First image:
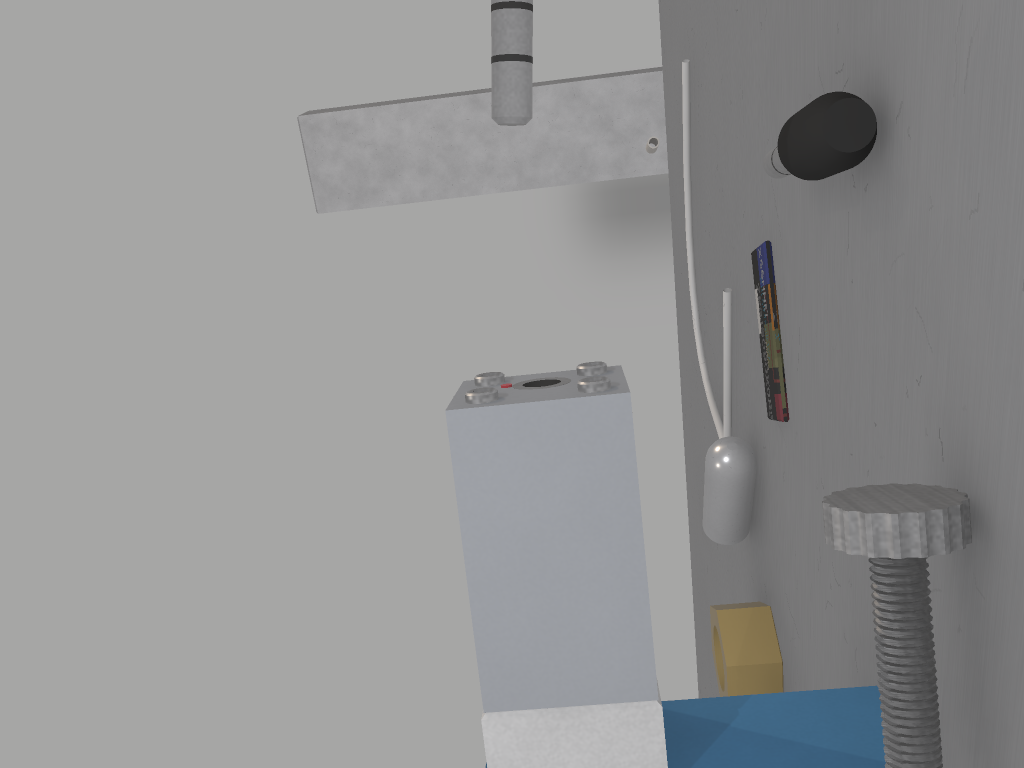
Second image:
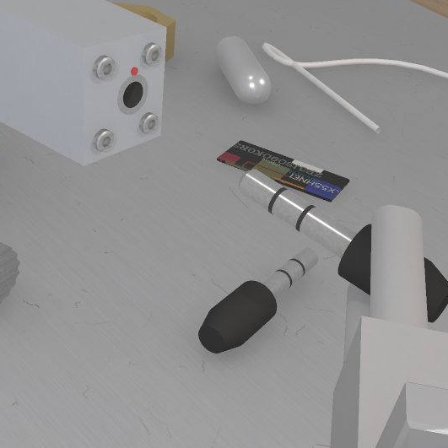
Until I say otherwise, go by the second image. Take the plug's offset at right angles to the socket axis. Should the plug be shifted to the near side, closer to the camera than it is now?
No
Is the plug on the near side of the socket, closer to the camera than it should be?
Yes
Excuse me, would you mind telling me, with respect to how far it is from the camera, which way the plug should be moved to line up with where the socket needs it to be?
Farther from the camera
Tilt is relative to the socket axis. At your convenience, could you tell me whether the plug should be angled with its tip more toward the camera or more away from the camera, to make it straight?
Away
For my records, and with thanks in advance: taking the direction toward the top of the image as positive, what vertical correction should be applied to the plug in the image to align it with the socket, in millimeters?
+6.2 mm
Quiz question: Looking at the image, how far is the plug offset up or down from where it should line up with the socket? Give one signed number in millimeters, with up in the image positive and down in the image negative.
-6.2 mm
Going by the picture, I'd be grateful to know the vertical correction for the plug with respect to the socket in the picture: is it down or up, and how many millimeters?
Up, 6.2 mm
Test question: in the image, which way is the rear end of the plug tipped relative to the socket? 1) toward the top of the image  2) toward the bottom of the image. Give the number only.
2
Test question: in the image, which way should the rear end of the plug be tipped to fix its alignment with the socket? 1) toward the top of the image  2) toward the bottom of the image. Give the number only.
1
